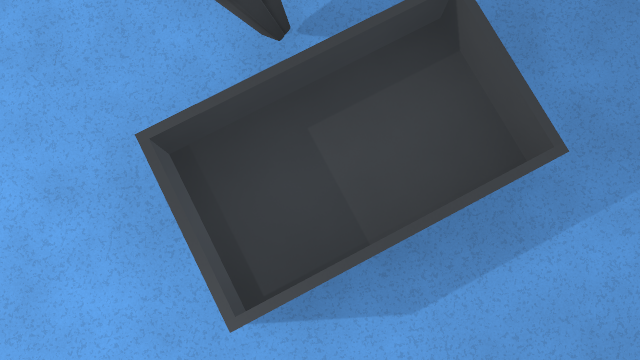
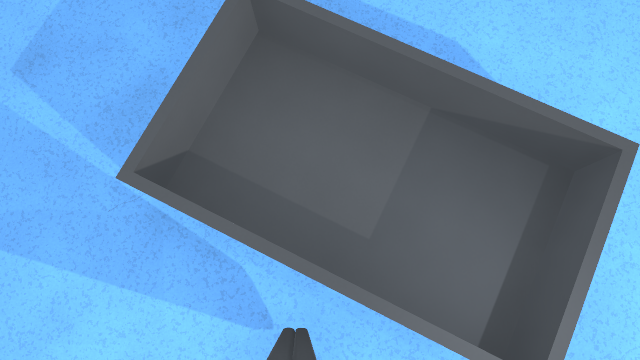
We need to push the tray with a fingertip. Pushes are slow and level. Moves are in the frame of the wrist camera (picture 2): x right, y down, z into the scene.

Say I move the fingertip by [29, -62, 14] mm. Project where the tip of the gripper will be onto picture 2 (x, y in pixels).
[381, 150]

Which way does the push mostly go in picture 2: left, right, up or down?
up

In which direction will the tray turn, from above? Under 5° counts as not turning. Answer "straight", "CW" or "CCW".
straight

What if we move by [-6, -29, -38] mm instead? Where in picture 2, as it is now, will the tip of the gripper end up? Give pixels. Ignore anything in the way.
[261, 278]
